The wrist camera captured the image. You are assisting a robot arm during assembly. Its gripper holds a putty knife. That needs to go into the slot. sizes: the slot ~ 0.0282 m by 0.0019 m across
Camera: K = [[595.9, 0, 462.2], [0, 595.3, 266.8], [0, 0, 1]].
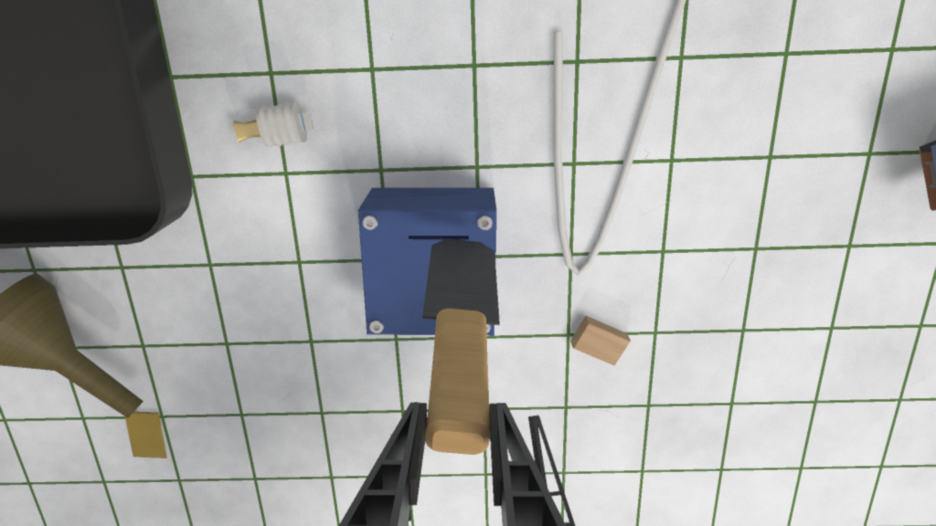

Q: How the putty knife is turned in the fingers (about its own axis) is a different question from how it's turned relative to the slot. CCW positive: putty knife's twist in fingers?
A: -6°

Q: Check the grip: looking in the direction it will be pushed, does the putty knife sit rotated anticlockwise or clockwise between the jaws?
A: It sits rotated clockwise between the jaws.

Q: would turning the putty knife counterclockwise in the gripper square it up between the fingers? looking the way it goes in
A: yes

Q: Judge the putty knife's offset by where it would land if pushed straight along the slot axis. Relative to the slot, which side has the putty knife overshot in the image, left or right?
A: Right

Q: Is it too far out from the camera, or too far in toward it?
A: Too far in toward the camera, 3.6 mm.

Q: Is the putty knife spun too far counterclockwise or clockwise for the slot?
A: Clockwise

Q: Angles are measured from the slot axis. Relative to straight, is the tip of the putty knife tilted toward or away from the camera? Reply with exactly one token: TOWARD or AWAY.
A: TOWARD

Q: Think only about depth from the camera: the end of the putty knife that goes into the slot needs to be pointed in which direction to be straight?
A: Away from the camera

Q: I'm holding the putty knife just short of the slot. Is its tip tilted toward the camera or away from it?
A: Toward the camera.
